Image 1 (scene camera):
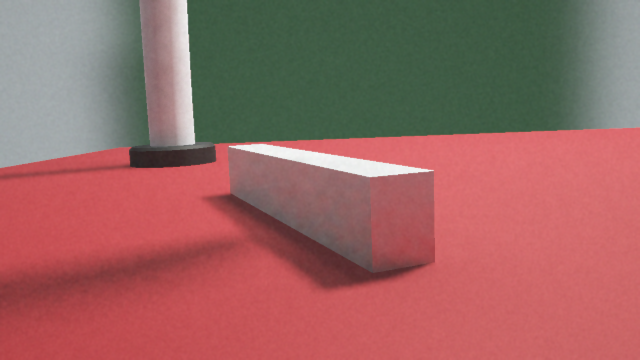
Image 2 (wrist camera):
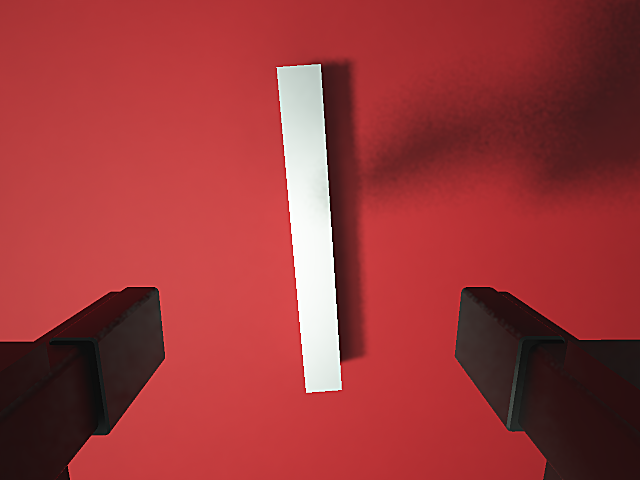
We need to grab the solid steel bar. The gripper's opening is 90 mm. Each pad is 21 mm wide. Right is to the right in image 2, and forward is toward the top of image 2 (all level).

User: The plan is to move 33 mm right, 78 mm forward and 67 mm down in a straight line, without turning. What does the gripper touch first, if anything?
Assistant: Nothing
